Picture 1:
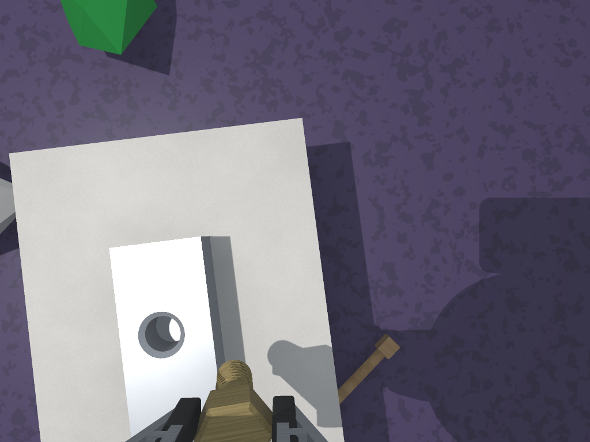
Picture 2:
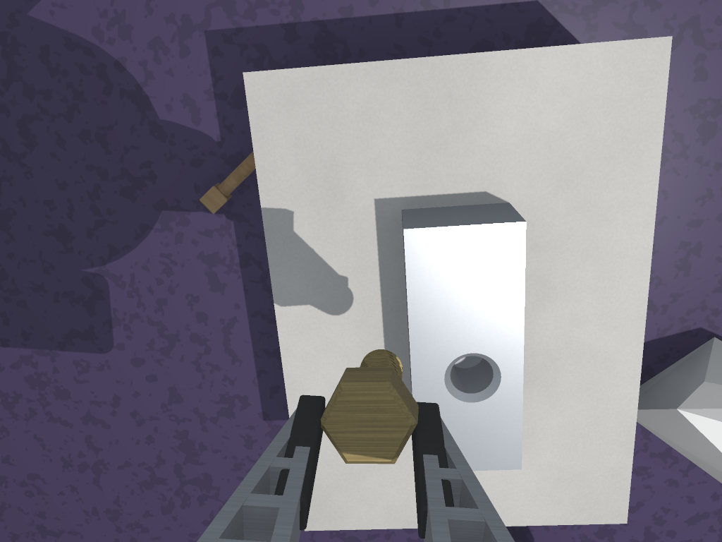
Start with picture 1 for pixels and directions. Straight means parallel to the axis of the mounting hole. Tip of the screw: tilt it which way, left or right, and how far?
5° to the right
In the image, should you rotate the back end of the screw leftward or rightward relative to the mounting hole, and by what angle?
Leftward, 5°
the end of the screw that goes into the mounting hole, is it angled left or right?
left
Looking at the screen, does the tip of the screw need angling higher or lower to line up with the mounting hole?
Lower
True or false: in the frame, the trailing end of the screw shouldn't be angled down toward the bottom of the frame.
True
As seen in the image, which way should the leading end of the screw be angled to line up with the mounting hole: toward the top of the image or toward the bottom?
bottom
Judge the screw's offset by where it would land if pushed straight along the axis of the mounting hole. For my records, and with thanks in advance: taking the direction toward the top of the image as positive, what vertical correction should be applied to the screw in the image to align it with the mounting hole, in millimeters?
+10 mm
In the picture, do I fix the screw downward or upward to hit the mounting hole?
Fix it upward in the picture.
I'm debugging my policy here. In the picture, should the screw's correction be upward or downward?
Upward
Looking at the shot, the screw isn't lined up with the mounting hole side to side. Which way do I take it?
Left
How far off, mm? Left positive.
-28 mm
